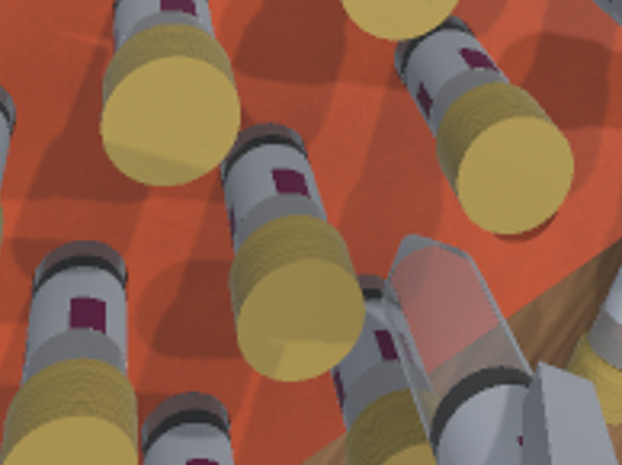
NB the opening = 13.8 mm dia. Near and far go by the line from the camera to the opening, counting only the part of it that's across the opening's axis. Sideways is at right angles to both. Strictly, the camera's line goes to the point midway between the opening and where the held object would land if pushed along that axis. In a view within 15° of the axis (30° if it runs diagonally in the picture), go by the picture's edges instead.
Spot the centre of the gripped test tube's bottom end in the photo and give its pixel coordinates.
(411, 245)
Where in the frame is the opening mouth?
(521, 203)
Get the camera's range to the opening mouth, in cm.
21.7 cm
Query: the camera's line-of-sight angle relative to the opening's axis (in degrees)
33°
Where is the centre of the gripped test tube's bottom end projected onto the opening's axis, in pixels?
(584, 301)
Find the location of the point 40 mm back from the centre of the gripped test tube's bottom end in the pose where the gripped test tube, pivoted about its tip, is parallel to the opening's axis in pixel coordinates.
(497, 443)
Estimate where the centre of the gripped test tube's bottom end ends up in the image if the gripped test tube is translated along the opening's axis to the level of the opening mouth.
(370, 151)
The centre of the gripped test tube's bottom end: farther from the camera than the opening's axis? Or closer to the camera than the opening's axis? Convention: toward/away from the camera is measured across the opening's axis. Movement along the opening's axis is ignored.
closer
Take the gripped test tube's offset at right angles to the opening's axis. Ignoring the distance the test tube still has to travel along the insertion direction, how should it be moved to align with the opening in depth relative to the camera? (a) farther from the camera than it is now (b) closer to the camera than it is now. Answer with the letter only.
a
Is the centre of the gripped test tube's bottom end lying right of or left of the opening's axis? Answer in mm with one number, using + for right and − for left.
-17
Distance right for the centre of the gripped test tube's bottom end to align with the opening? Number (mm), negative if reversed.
17
